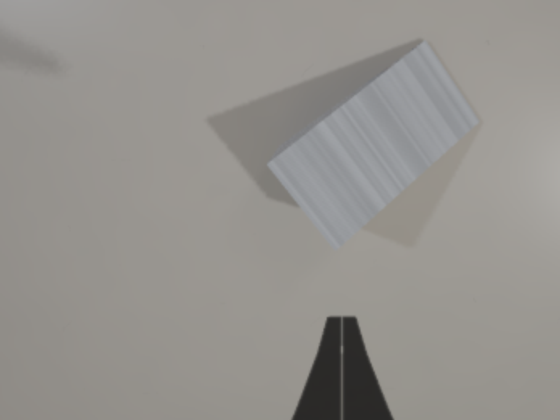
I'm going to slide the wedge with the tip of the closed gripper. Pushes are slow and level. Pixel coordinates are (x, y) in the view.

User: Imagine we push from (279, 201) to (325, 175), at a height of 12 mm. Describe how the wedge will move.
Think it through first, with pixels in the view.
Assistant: In the view, it goes mostly right.
The center of mass is at (358, 153).
The push's line passes through the center of mass.
Pushing right, through the center of mass, slides it with almost no turn.
Answer: It slides along with almost no turn.
